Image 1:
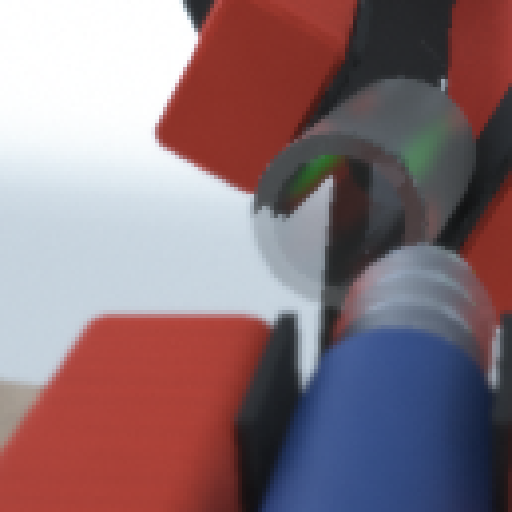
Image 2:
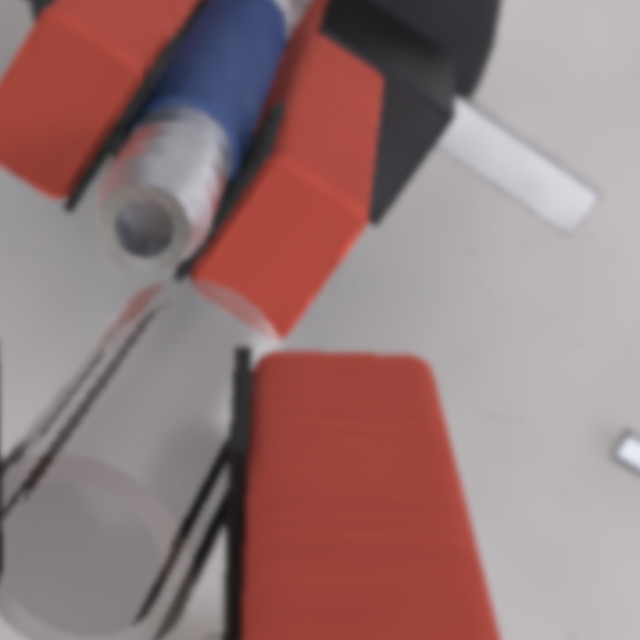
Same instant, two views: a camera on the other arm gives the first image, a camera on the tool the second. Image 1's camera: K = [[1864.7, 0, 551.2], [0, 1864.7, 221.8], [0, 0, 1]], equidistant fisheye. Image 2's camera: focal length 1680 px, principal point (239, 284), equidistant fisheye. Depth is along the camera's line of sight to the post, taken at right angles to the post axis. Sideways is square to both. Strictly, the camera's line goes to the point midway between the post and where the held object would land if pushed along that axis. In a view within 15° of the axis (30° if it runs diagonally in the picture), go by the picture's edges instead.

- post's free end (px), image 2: (144, 229)
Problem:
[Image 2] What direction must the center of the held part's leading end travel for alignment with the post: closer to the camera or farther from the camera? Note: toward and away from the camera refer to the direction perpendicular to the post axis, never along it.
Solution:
closer
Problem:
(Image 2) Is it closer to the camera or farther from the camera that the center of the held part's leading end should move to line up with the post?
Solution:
closer
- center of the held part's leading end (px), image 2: (195, 366)
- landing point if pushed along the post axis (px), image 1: (308, 297)
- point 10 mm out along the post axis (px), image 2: (125, 266)
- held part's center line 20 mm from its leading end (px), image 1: (380, 176)
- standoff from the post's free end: 20.5 mm
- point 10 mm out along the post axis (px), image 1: (431, 260)
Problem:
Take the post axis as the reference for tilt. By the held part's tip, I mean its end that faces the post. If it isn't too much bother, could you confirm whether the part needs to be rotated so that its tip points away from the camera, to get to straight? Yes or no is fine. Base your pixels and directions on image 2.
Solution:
Yes
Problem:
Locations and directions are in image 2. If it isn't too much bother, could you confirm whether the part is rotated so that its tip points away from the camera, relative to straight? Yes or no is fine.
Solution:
No
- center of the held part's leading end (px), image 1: (338, 221)
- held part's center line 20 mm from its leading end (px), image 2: (127, 478)
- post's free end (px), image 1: (423, 300)
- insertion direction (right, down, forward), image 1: [0.00, 0.28, -0.96]
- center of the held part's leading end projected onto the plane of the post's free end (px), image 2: (224, 278)
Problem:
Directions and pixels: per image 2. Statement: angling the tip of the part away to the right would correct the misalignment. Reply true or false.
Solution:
false
